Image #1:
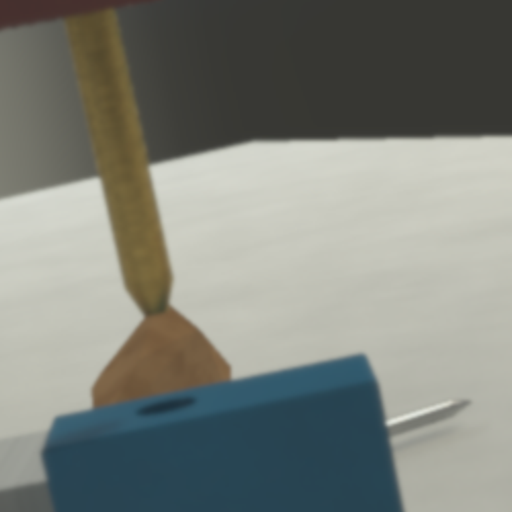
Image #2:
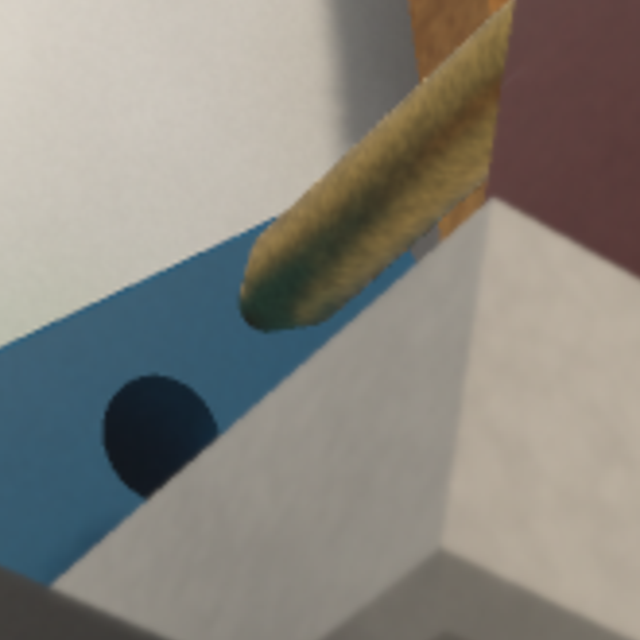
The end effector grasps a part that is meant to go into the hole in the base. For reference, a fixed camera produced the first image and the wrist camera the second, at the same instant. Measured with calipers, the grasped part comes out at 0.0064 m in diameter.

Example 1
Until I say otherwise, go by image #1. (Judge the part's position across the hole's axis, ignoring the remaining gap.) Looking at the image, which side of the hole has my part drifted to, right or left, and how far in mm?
Right, 1.3 mm
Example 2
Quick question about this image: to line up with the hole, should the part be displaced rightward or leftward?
It should be displaced leftward.
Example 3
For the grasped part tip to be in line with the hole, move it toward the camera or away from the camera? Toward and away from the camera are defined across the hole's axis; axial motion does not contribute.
Toward
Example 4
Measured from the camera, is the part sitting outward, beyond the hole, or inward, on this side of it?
Outward
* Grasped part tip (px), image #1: [155, 312]
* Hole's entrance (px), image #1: [166, 406]
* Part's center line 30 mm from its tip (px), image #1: [103, 76]
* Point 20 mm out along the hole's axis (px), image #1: [131, 252]
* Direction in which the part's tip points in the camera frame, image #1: [0.19, 0.96, 0.22]
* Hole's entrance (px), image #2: [162, 438]
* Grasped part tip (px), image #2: [261, 307]
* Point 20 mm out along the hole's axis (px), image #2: [345, 273]
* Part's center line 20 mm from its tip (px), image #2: [458, 127]
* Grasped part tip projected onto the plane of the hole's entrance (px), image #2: [160, 400]
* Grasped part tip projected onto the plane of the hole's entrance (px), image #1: [175, 401]
